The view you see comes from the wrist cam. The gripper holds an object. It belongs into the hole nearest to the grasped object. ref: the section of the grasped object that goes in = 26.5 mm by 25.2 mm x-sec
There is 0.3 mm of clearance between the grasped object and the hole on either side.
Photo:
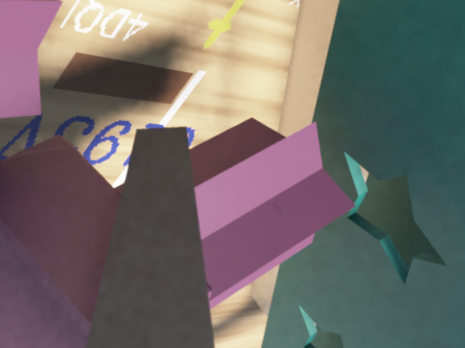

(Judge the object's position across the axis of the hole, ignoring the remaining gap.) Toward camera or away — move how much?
6.9 mm toward the camera.
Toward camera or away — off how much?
6.9 mm away from the camera.
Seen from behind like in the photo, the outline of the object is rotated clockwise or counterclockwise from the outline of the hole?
counterclockwise
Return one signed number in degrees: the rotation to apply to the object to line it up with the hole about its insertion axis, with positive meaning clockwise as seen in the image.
3
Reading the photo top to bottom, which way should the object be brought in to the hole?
Toward the bottom
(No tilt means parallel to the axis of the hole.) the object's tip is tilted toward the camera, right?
no
